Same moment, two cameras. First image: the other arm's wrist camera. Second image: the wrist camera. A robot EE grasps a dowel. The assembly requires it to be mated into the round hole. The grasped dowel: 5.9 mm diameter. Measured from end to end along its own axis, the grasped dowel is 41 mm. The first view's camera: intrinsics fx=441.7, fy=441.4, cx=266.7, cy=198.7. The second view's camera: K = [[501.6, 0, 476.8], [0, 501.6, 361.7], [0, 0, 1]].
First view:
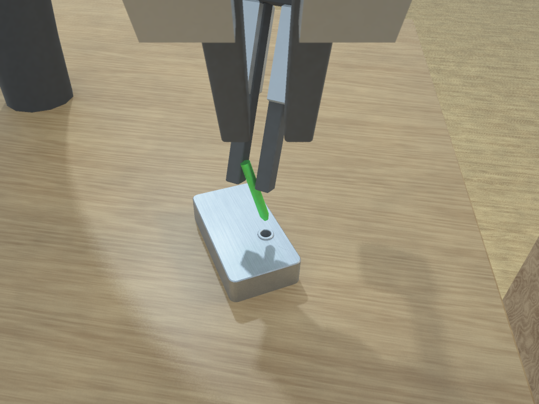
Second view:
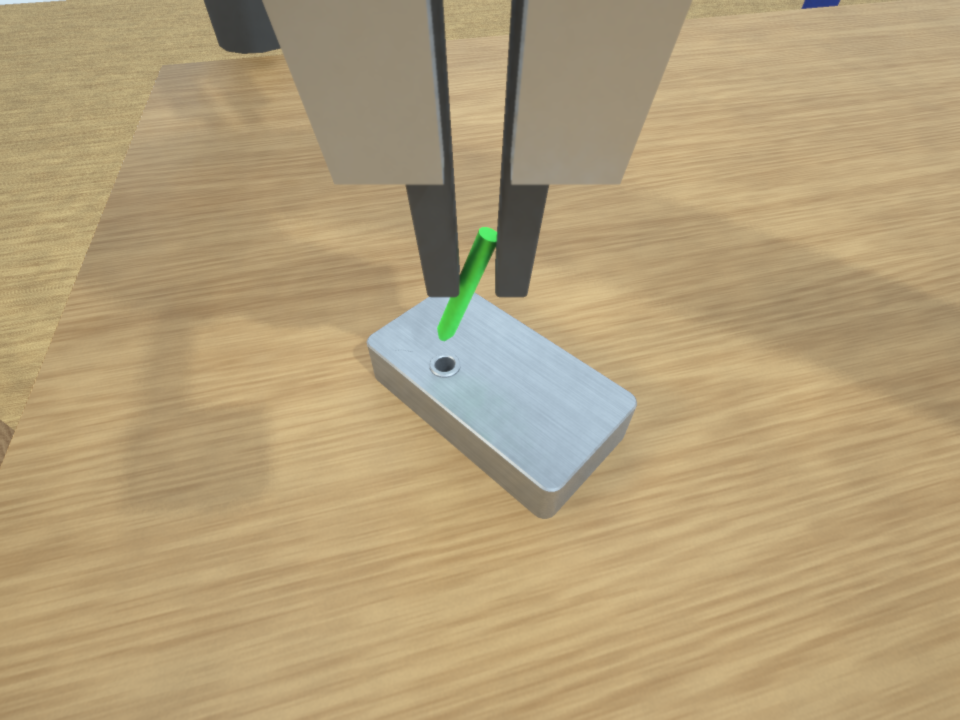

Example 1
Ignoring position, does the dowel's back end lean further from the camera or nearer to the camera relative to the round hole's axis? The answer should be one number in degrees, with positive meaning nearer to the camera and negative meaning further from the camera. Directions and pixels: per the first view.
-8

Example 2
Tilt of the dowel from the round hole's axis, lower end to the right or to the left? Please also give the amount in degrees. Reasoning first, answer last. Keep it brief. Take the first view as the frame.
Lower end at [266, 219]
30 mm back along its center line: [251, 178]
If it were straight, that would be at [267, 180]
The difference has a component of 16.2 px to the left
At about 1.71 px/mm, that's 16.2 / 1.71 = 9.5 mm
Its back end leans asin(9.5 / 30) = 18° that way, so its lower end points to the right
Answer: 18 deg right
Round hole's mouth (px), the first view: [265, 233]
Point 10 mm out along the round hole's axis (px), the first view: [266, 221]
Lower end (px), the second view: [442, 337]
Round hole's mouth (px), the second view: [444, 363]
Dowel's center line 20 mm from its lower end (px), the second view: [463, 292]
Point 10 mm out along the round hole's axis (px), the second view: [443, 343]
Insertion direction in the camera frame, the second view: [0.00, 0.65, 0.76]
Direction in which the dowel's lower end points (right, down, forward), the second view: [-0.34, 0.61, 0.71]
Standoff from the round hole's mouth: 12.2 mm
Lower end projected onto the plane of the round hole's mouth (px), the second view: [444, 362]
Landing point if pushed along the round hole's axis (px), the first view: [265, 233]
